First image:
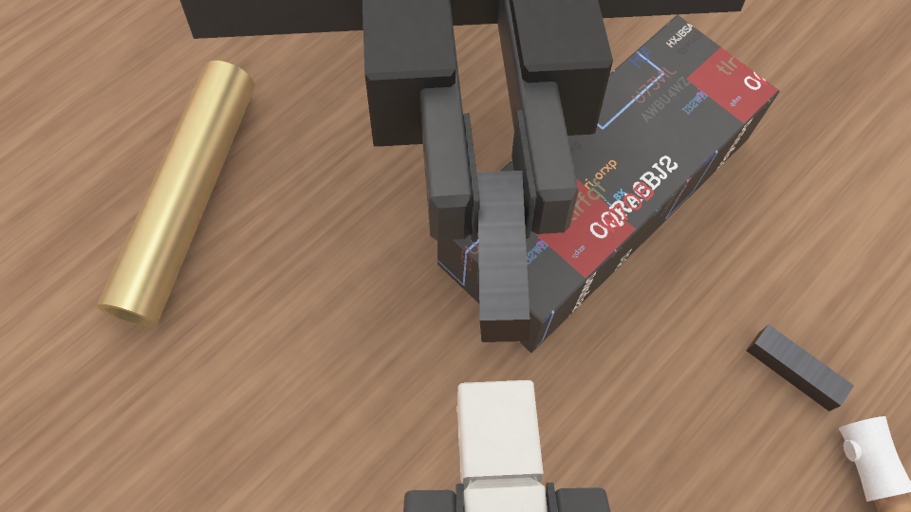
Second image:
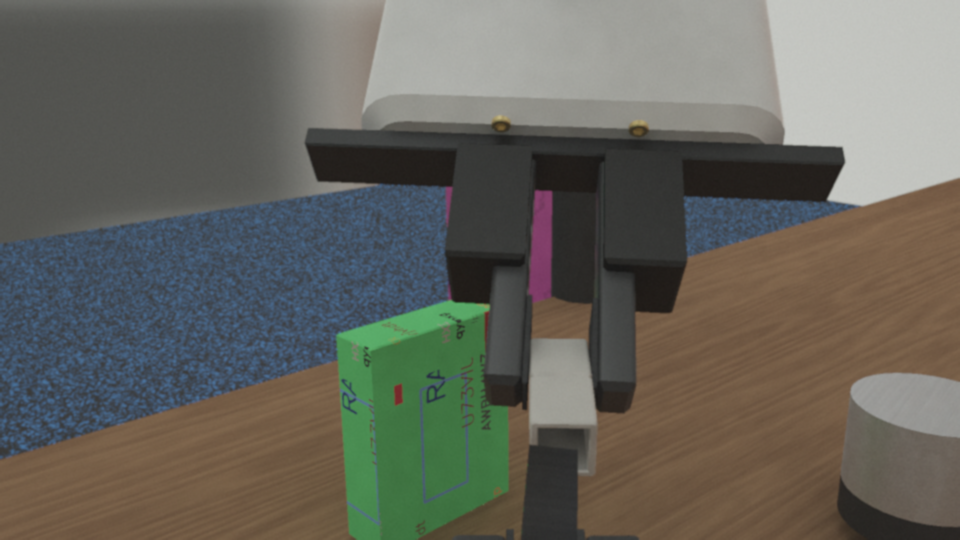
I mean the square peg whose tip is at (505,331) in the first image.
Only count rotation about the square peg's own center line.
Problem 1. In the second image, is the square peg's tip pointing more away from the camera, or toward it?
Away
